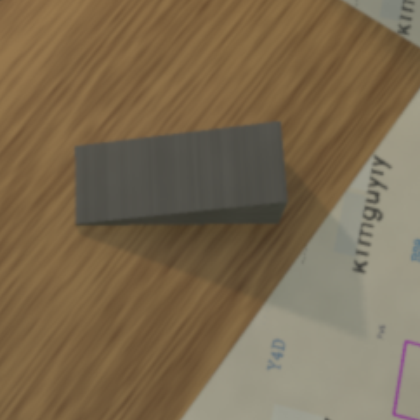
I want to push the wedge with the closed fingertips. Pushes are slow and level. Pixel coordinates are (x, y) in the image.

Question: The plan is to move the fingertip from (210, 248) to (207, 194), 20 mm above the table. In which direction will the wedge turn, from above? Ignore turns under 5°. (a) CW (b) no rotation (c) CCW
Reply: b

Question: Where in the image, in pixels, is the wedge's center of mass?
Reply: (204, 177)

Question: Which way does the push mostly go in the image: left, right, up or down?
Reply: up
